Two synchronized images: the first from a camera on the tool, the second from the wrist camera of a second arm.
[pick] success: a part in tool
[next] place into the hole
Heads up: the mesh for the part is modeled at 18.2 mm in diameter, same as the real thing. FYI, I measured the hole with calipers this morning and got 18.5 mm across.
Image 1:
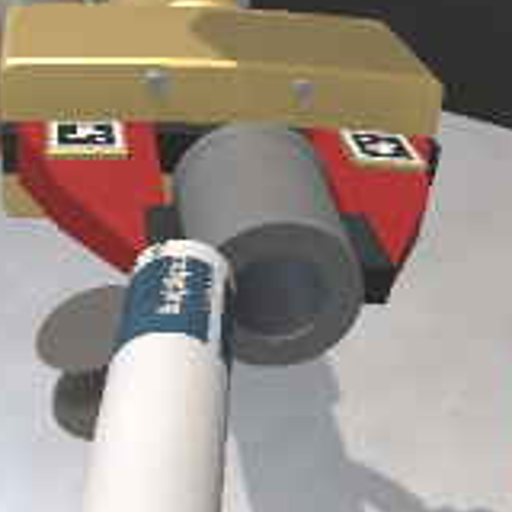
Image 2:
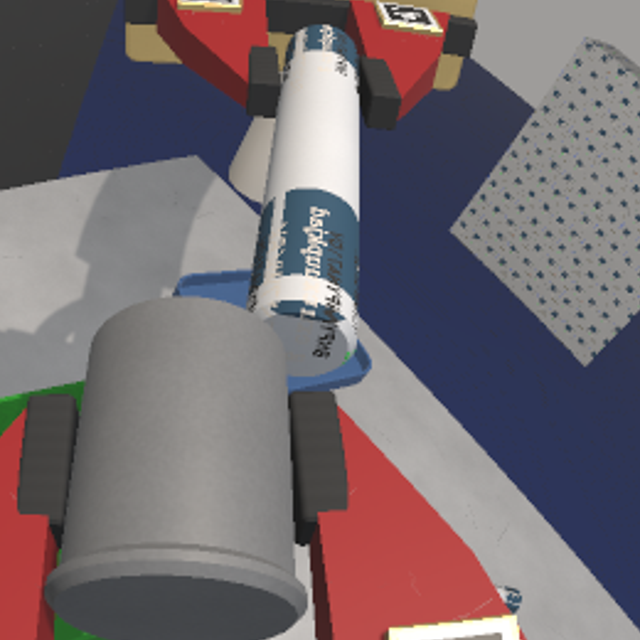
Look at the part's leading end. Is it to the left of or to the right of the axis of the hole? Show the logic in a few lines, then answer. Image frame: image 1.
Leading end at (183, 281), hole at (278, 298)
Gap along the axis ≈ 1.2 mm
Pushed straight in, it lands at (182, 277)
Its miss has a component of 90.2 px left
Scale that way ≈ 5.73 px/mm
Offset = 90.2 / 5.73 = 15.7 mm
Answer: left
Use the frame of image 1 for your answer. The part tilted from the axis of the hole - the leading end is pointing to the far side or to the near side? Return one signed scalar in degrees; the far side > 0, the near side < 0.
+2
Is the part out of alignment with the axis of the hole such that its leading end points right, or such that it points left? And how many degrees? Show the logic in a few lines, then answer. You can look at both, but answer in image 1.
Leading end at (183, 281)
50 mm back along its center line: (154, 484)
If it were straight, that would be at (205, 487)
The difference has a component of 49.9 px left
At about 7.54 px/mm, that's 49.9 / 7.54 = 6.6 mm
Its rear end leans asin(6.6 / 50) = 8° that way, so its leading end points right
Answer: 8° right
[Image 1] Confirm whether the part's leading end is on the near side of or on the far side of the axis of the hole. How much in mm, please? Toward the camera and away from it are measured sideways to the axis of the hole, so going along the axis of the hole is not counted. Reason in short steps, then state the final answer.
Image 1: leading end at (183, 281), hole at (278, 298)
Image 2: leading end at (298, 346), hole at (187, 362)
Let g be the gap along the axis, d the offset away from image 1's camera, and s the offset to the right in image 1
s ≈ -15.7 mm
In image 1 it looks -6.7 mm out along the axis: 0.57 g + 0.82 d + 0.07 s = -6.7
In image 2 it looks 3.4 mm out along the axis: 0.79 g - 0.59 d + 0.14 s = 3.4
Solving: g = 1.3 mm, d = -7.7 mm
Answer: 7.7 mm to the near side
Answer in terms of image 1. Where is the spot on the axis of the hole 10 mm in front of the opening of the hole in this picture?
(286, 331)
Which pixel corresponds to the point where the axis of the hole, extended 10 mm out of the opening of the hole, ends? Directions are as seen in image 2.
(189, 315)
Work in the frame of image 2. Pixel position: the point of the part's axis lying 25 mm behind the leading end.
(308, 238)
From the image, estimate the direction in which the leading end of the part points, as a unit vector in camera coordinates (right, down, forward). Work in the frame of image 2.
[-0.18, 0.76, -0.62]
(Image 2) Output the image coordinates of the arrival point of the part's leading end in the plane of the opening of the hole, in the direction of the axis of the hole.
(298, 352)
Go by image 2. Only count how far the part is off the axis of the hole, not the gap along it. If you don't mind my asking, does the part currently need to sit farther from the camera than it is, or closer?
farther
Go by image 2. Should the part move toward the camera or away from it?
away
